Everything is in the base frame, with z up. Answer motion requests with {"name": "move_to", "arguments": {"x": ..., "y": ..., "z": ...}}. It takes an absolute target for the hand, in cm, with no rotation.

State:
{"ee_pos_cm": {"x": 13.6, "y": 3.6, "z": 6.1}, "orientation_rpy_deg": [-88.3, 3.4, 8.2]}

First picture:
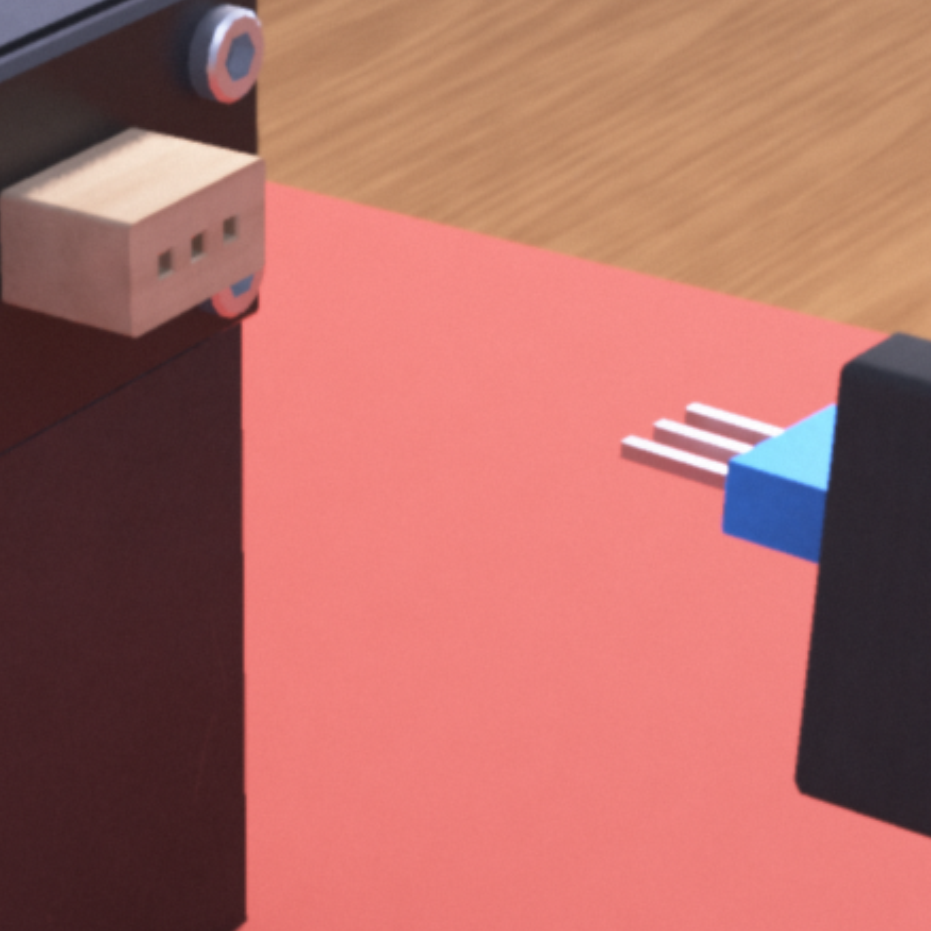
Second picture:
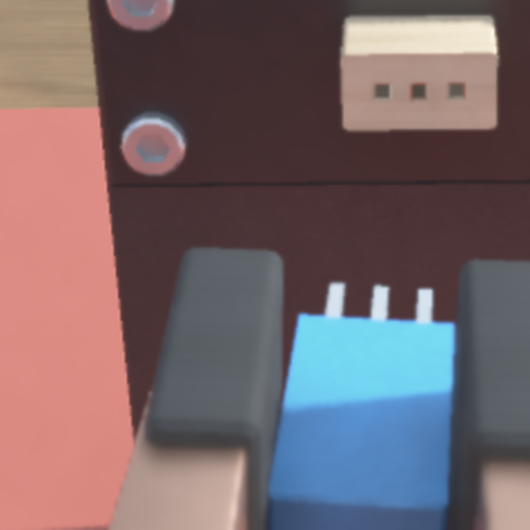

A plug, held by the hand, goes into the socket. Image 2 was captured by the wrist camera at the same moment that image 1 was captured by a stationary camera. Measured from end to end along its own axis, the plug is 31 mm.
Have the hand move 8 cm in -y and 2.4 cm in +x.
{"name": "move_to", "arguments": {"x": 16.0, "y": -4.4, "z": 6.1}}
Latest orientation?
[-88.3, 3.4, 8.2]
